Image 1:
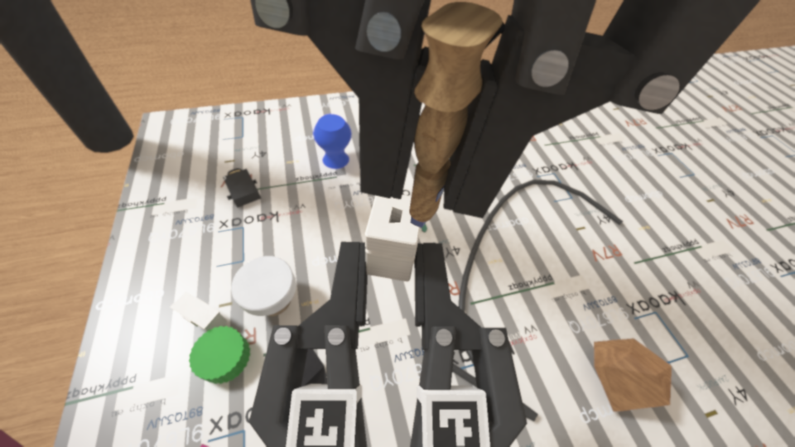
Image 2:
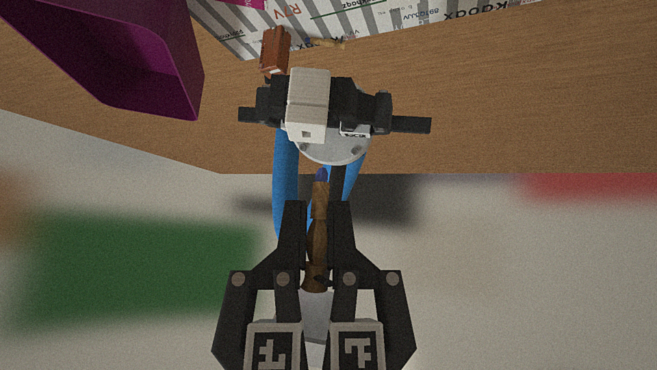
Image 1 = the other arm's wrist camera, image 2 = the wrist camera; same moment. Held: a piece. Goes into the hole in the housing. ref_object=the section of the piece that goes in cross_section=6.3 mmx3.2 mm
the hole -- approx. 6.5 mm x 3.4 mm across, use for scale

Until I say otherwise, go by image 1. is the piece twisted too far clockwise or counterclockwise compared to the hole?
clockwise

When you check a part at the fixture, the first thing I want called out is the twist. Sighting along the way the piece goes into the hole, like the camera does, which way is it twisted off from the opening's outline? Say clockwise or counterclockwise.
clockwise

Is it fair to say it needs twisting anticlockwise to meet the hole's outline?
Yes

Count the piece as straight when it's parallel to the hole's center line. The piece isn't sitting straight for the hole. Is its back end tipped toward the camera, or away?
Toward

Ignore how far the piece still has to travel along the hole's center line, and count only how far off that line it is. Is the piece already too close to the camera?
Yes

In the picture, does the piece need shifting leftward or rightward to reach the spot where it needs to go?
It needs shifting leftward.

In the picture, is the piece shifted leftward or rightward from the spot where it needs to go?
It's shifted rightward.
